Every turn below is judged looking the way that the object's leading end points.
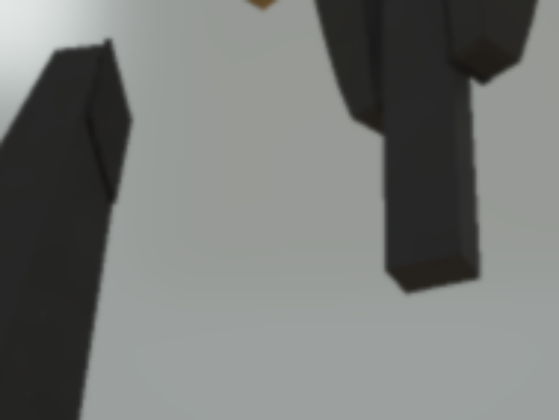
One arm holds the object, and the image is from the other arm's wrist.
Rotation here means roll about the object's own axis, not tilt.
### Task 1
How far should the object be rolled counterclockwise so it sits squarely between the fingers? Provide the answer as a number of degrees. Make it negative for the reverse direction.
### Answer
-22
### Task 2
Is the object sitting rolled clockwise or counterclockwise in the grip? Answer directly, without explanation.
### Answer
counterclockwise
